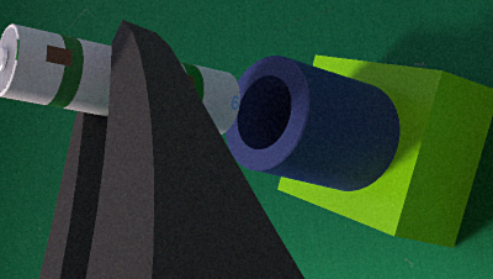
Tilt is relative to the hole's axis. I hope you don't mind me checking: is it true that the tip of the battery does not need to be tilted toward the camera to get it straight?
Yes
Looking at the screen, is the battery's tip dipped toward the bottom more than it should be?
No
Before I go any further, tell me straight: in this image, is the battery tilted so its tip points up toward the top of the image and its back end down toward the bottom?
Yes
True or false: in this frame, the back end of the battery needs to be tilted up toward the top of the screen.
True
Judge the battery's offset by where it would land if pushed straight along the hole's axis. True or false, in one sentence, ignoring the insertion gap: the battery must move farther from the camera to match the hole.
False, it must not move farther from the camera.
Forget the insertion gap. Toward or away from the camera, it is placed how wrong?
Too far away from the camera
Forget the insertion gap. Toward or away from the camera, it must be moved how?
Toward the camera
